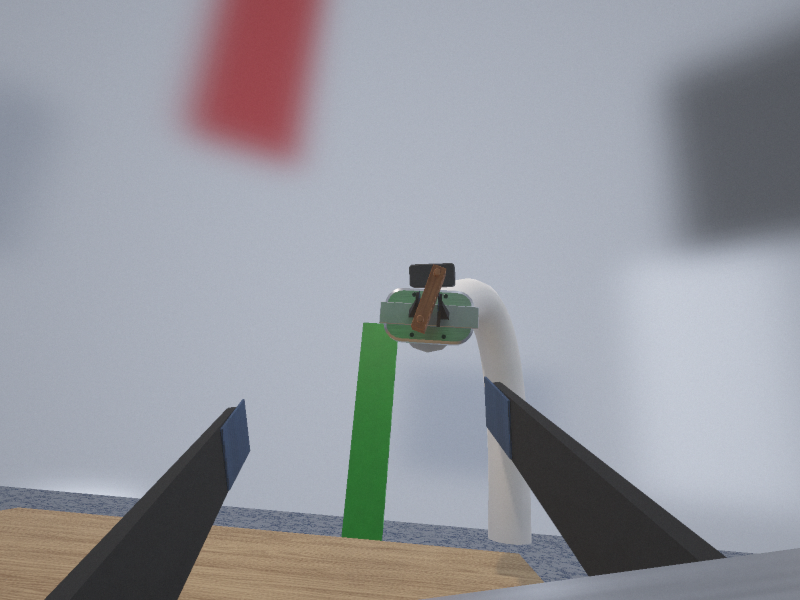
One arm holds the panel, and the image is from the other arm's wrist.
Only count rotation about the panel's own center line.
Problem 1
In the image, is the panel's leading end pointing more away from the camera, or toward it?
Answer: Toward
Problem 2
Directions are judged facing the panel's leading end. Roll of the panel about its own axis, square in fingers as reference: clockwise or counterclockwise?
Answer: Clockwise
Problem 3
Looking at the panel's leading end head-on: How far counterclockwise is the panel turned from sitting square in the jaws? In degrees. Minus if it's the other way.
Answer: -17
